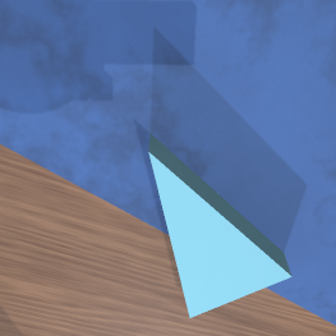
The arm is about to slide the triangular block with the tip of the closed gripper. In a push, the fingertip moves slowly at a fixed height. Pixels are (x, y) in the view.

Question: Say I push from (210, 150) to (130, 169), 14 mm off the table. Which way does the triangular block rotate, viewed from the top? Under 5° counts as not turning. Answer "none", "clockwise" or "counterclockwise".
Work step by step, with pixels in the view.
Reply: In the view, it goes mostly left.
The center of mass is at (211, 244).
The push's line passes above the center of mass.
Pushing left, above the center of mass, turns it counterclockwise.
Answer: counterclockwise
